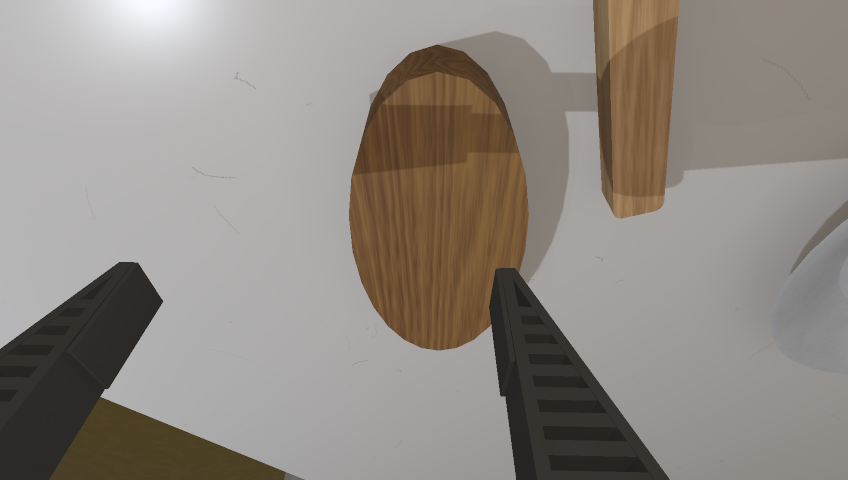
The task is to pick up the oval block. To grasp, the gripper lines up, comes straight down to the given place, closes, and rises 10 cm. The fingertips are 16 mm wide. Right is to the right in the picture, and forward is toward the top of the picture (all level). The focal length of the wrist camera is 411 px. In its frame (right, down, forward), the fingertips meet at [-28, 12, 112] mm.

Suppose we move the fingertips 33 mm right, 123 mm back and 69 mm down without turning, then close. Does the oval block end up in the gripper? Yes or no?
No

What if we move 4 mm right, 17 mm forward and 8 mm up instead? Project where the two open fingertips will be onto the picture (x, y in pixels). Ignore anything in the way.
[119, 259] and [520, 265]

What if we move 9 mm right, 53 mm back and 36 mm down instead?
[271, 303] and [490, 306]

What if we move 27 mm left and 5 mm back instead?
[65, 294] and [393, 299]

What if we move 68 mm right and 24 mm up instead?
[394, 365] and [805, 372]

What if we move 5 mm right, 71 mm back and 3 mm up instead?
[243, 413] and [486, 418]

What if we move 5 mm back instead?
[159, 293] and [490, 299]
